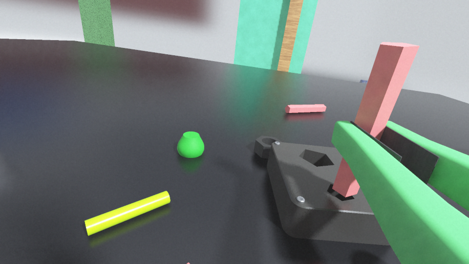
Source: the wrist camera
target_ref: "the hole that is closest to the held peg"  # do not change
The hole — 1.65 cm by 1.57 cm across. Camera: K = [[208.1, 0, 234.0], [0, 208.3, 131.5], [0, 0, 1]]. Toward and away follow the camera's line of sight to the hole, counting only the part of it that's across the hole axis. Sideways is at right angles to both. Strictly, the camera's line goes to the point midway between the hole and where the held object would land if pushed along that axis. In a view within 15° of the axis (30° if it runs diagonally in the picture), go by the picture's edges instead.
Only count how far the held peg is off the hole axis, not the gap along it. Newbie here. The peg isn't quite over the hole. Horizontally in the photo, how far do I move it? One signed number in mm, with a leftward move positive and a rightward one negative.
+1.2 mm
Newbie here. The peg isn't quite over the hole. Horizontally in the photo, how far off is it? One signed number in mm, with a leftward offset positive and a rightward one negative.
-1.2 mm
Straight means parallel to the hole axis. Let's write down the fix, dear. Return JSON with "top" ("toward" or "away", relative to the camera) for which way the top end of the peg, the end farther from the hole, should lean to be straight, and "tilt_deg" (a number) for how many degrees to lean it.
{"top": "away", "tilt_deg": 9}
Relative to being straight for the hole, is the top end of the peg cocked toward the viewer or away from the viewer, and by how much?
Toward the viewer, 9°
